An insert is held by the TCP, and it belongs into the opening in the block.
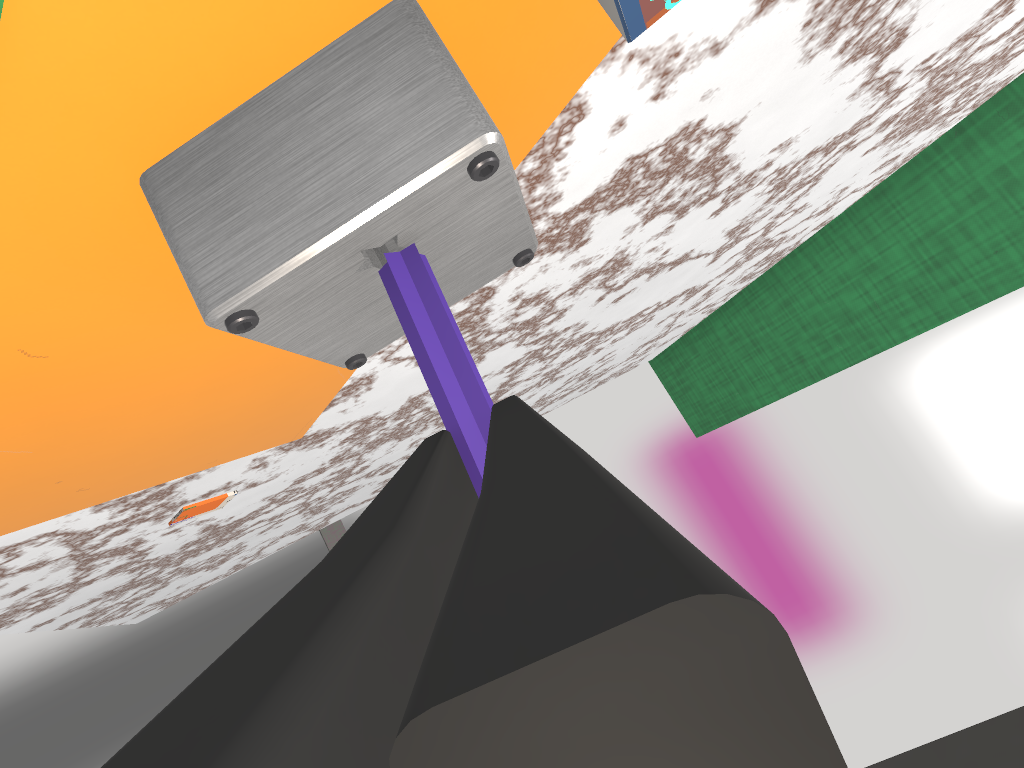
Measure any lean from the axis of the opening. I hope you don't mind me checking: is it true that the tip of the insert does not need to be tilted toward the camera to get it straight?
No

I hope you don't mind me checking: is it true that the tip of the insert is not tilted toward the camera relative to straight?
Yes

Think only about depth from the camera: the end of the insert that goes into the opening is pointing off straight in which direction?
Away from the camera

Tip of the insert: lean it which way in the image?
Left

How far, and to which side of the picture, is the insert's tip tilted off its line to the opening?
5° to the right

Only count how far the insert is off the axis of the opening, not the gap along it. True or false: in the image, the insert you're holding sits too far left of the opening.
False
